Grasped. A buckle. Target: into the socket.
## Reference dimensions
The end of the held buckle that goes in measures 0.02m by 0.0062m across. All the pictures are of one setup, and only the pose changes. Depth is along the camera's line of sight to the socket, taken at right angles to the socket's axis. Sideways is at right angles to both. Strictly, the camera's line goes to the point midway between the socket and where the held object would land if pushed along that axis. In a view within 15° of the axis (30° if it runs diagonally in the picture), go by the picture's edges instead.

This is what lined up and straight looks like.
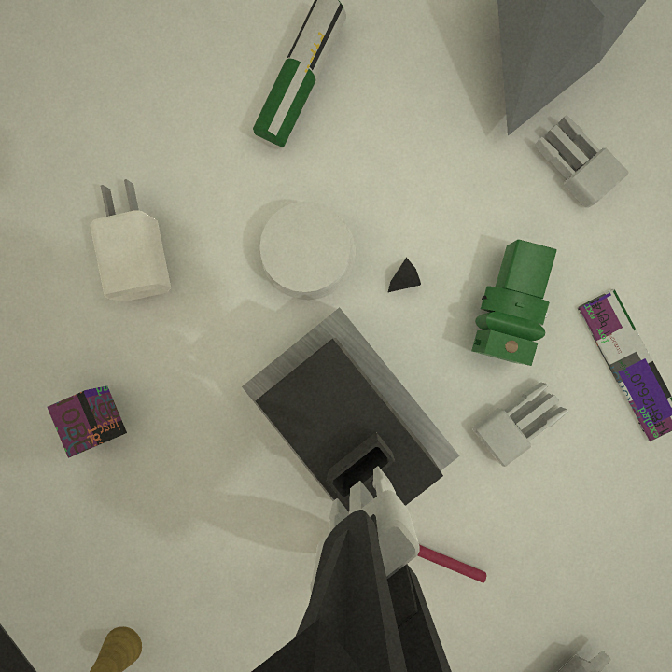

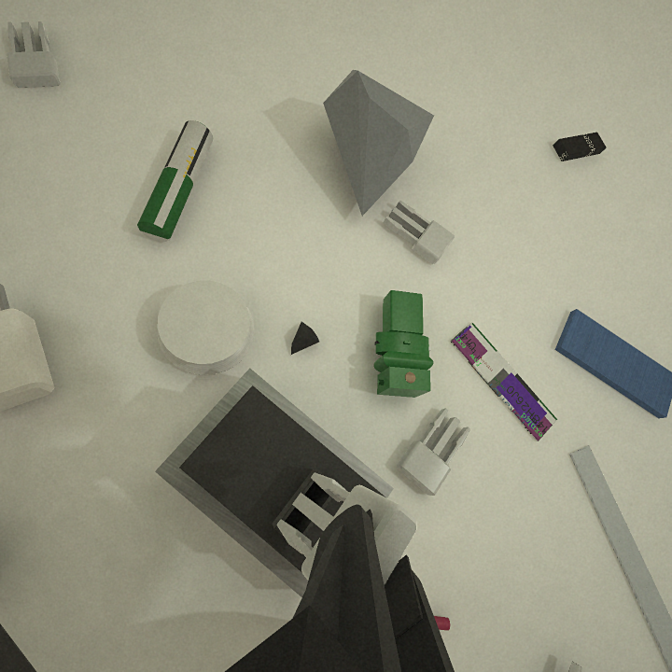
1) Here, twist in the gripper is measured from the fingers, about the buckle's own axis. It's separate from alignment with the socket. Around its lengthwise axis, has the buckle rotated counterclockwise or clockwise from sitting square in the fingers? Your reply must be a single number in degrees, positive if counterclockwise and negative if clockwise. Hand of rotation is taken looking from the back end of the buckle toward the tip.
12
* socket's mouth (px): (308, 507)
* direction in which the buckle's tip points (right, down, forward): [-0.44, 0.07, 0.90]

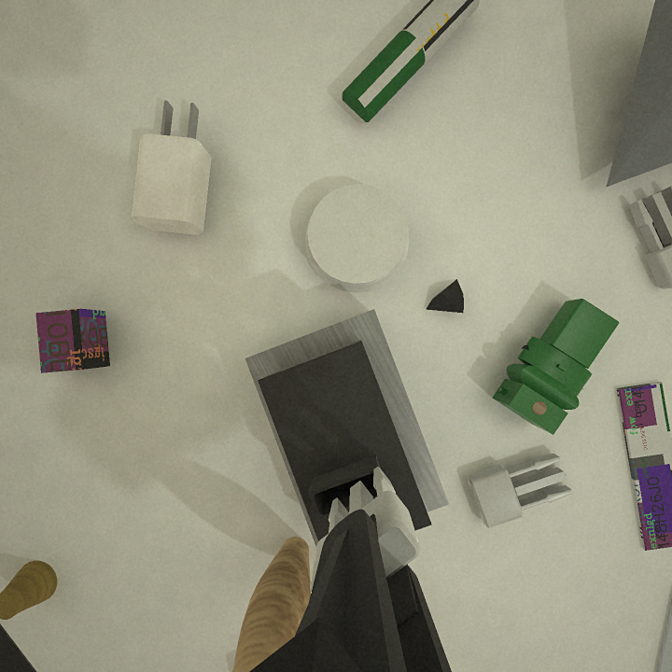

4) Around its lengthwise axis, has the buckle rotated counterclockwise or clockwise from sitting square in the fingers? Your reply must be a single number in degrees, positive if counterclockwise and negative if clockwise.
-1
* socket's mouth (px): (348, 494)
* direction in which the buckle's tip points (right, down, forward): [0.05, 0.00, 1.00]

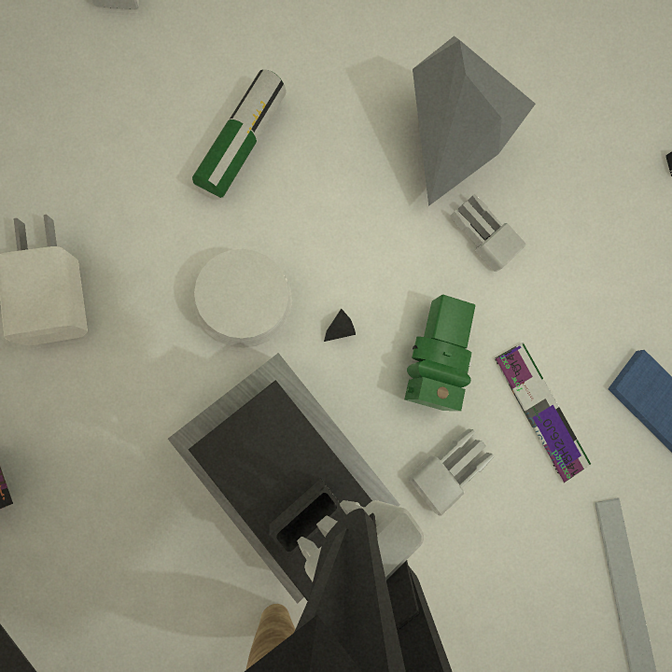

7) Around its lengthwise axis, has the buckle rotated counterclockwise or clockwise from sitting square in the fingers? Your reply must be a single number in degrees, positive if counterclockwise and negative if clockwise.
-4
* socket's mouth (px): (307, 521)
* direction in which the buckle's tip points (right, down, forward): [-0.25, 0.27, 0.93]

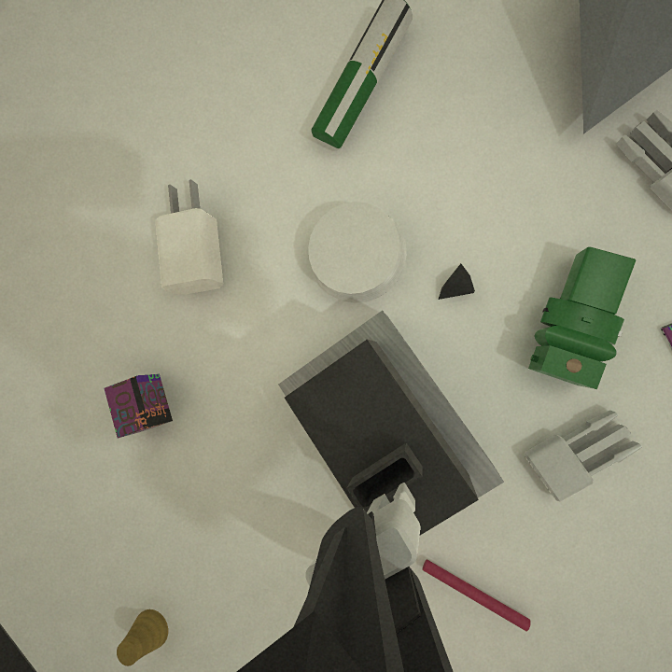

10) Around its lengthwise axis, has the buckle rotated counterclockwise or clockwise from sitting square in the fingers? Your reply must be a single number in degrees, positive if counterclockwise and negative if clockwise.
-6
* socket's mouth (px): (383, 482)
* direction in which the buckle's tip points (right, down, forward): [0.24, 0.10, 0.97]

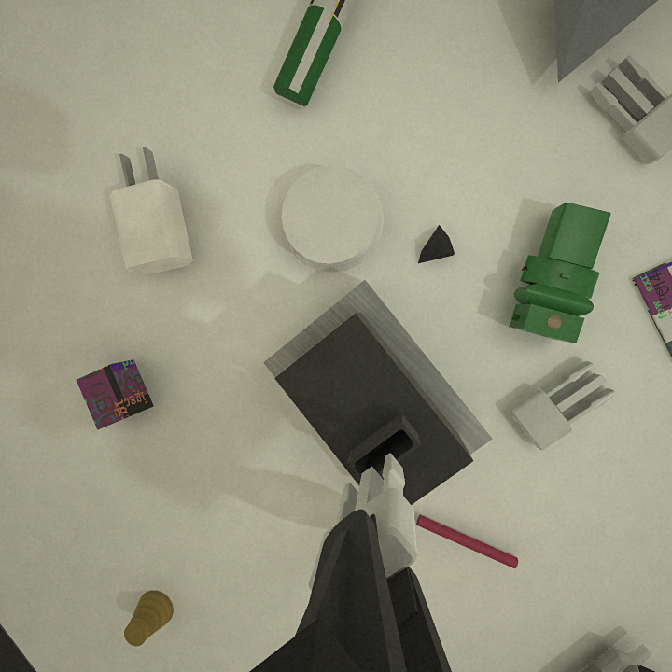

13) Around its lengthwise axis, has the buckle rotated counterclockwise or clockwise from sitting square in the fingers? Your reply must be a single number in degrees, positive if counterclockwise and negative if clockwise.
0
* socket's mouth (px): (383, 455)
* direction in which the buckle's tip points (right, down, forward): [0.15, -0.13, 0.98]

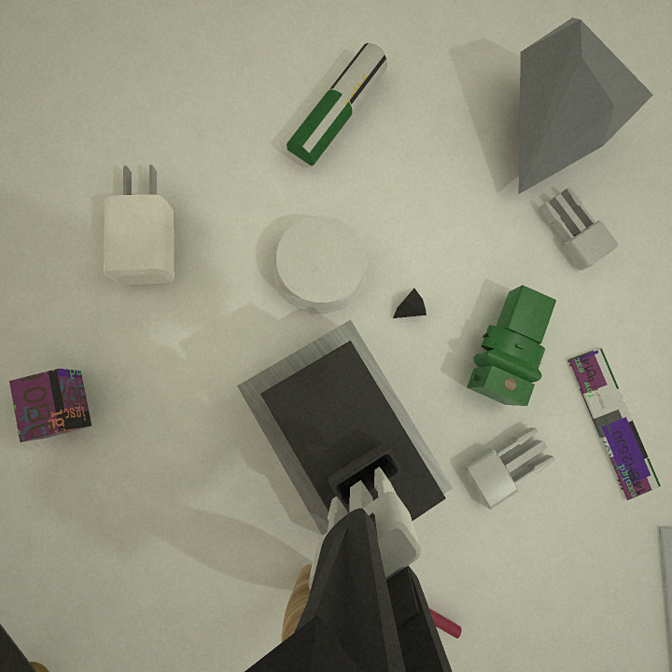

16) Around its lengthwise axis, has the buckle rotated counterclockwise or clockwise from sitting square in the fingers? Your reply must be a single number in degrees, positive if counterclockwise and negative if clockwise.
-4
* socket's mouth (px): (367, 479)
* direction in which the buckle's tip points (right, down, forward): [0.05, 0.00, 1.00]

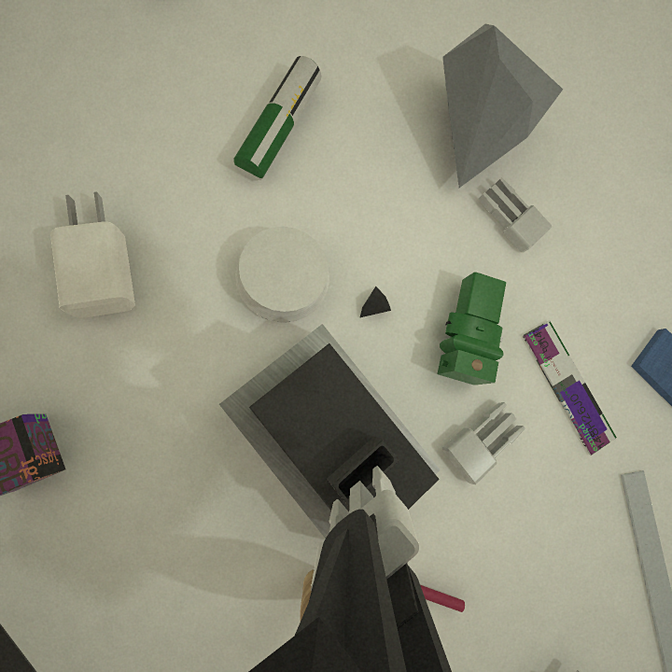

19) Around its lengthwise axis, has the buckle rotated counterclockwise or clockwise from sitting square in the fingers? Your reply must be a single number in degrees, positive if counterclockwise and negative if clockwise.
2
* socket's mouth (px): (366, 472)
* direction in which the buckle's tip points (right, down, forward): [0.05, 0.00, 1.00]
